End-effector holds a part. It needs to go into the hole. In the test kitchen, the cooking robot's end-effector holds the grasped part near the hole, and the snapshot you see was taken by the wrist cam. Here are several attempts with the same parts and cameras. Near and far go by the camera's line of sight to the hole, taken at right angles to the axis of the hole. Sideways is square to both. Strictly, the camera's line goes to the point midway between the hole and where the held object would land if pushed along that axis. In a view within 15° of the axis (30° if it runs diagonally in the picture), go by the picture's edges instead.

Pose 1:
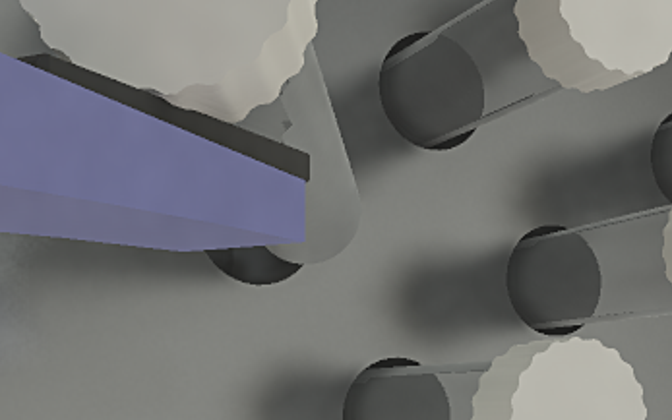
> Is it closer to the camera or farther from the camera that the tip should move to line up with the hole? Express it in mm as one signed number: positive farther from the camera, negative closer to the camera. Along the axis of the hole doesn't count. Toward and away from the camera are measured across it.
-3.0
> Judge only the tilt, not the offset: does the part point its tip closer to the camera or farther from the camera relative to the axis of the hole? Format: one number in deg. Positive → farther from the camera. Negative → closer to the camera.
23
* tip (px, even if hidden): [306, 210]
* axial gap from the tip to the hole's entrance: 10.3 mm

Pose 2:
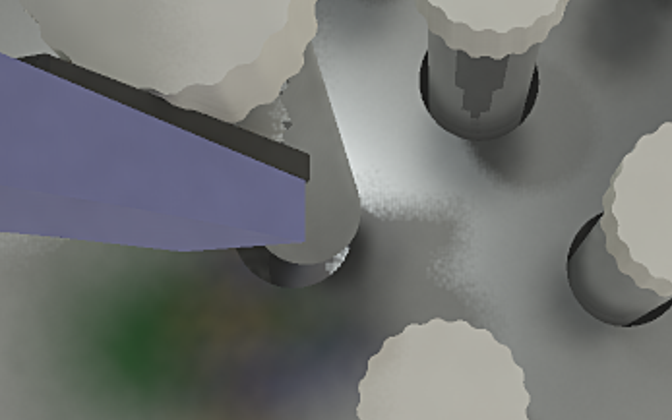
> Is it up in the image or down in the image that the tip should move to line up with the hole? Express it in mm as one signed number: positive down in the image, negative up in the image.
-0.2
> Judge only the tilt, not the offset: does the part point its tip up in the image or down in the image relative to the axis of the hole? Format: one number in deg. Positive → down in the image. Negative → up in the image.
0
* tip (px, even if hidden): [306, 210]
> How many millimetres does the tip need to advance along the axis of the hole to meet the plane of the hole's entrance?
Unclear from nearly end-on: roughly 7 to 26 mm. A side view would help.
